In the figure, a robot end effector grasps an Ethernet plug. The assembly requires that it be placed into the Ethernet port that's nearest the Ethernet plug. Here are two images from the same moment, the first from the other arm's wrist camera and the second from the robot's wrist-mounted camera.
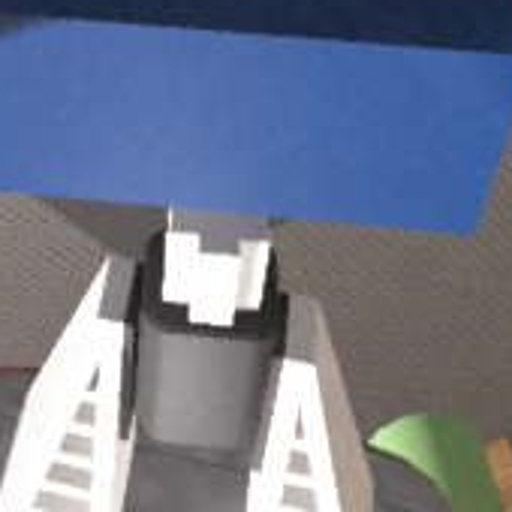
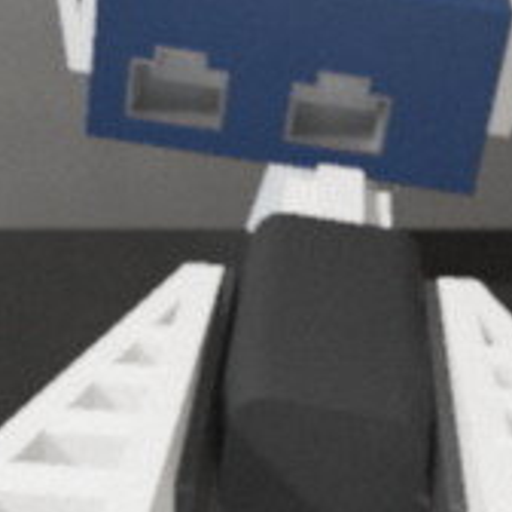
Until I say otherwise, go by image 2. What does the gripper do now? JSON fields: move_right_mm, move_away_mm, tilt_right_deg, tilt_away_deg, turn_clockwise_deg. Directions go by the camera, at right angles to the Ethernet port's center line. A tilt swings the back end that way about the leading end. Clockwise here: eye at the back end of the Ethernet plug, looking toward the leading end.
{"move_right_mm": 0.0, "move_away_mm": 0.0, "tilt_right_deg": 0, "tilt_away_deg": 0, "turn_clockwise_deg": 0}
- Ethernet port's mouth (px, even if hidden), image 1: (238, 51)
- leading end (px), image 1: (219, 212)
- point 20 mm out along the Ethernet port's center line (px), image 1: (224, 168)
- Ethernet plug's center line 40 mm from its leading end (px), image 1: (199, 377)
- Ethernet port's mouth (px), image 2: (337, 119)
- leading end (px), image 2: (332, 210)
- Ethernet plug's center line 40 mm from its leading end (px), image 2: (322, 425)
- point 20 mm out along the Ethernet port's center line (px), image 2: (334, 179)
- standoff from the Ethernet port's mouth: 28.6 mm
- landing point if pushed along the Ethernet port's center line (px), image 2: (337, 119)
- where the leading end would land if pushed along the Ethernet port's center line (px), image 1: (238, 51)
